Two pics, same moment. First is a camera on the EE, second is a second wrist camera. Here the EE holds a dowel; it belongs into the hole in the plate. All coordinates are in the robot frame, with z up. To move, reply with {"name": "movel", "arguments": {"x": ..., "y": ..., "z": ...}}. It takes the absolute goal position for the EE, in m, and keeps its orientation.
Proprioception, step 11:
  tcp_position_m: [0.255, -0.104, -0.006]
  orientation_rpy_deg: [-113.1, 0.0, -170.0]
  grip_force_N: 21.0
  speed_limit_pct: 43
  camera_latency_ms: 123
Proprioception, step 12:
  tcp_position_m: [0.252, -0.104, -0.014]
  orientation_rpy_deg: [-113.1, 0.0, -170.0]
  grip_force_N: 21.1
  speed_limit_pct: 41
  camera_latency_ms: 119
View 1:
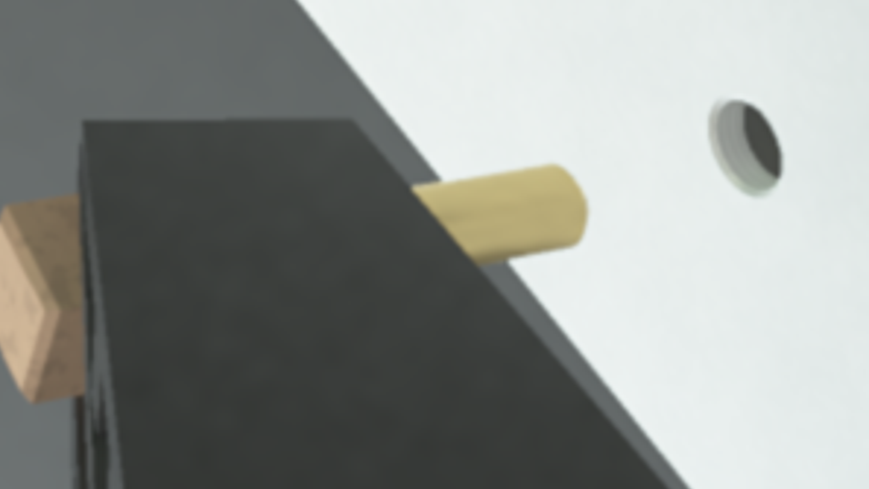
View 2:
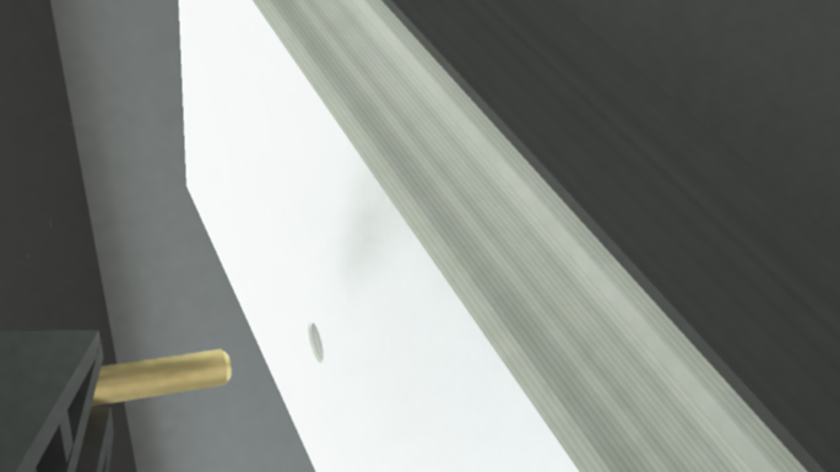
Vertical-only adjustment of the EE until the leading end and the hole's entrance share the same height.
{"name": "movel", "arguments": {"x": 0.252, "y": -0.104, "z": -0.026}}
